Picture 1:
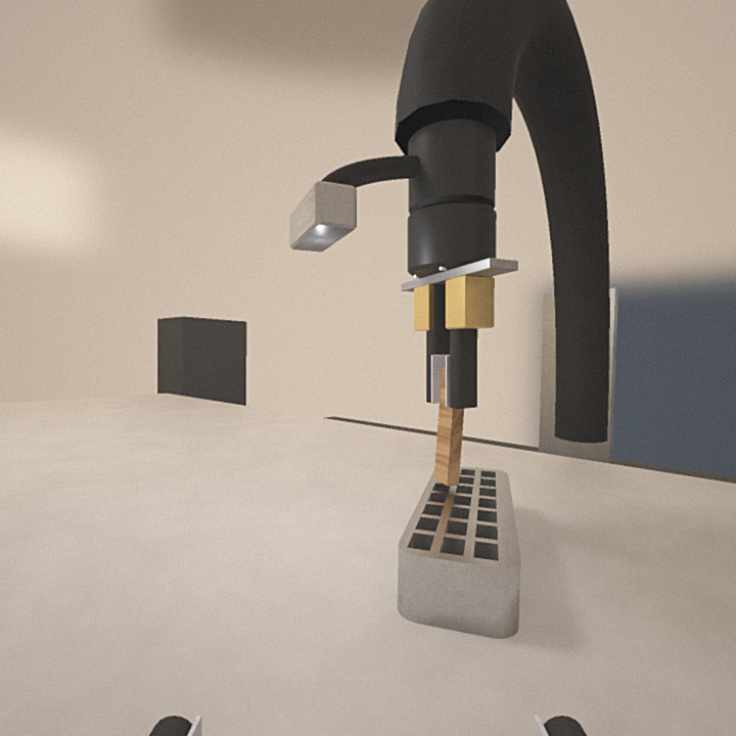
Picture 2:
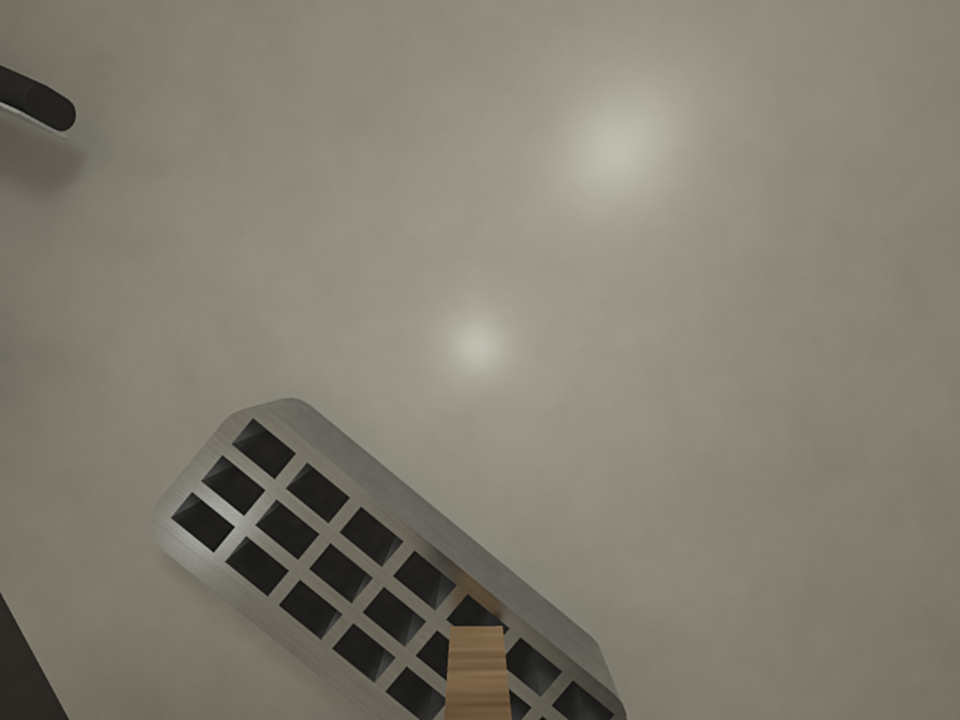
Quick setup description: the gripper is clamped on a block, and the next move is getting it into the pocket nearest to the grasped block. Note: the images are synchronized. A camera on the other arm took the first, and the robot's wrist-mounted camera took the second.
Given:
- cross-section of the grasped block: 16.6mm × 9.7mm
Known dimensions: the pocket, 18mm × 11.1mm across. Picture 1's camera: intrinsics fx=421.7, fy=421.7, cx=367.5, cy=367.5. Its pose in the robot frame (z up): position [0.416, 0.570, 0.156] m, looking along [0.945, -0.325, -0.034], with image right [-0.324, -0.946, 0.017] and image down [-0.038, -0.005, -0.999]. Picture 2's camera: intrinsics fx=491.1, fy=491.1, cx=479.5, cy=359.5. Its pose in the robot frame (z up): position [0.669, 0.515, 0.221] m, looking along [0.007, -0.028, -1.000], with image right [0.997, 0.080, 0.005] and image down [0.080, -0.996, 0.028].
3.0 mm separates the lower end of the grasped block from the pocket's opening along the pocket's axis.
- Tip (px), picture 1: (445,482)
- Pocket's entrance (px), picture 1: (441,487)
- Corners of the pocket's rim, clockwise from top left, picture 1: (435,482), (450,484), (448,492), (432,490)
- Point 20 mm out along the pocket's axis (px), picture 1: (442,459)
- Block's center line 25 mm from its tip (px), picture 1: (448,447)
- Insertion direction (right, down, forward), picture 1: [-0.02, 1.00, 0.03]
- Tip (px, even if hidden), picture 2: (476,639)
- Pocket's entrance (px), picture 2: (477,624)
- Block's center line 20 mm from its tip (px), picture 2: (477,686)
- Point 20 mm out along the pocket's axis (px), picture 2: (477,663)
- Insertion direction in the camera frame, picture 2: [0.00, -0.03, 1.00]
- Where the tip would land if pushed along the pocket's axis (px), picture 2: (476,633)
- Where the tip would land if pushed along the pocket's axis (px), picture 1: (445,486)
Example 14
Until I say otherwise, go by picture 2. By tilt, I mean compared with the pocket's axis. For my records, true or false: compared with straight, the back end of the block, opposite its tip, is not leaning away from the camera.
False
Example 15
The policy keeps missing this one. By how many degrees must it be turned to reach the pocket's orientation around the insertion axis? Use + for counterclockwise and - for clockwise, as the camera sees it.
-40°
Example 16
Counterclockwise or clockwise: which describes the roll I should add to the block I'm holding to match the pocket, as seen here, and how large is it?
Clockwise, 40°.
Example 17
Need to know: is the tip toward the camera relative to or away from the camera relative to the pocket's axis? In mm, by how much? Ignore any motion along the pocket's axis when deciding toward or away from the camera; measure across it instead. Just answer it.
Away, 3.2 mm
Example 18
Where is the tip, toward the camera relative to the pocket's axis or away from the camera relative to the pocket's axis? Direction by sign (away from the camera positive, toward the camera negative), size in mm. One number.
3.2
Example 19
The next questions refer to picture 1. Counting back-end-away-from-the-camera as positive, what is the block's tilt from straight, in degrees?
3 degrees
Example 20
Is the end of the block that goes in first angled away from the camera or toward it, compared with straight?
toward
